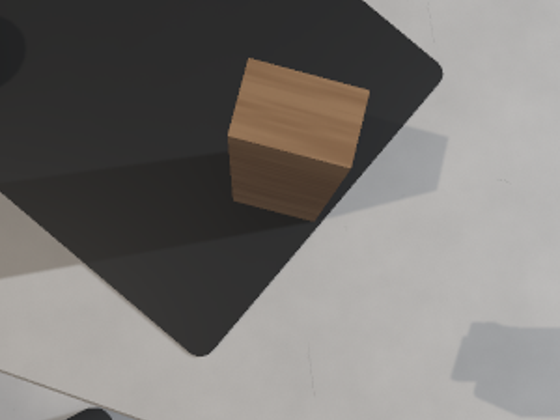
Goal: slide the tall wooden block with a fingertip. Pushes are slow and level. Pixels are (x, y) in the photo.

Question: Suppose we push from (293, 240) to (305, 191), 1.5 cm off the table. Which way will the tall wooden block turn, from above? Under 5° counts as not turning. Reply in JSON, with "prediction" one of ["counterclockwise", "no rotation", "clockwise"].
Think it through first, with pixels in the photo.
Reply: In the photo, it goes mostly up.
The center of mass is at (287, 156). Projected to the push's height, it's at (282, 177).
The push's line passes right of the center of mass.
Pushing up, right of the center of mass, turns it counterclockwise.
Answer: {"prediction": "counterclockwise"}
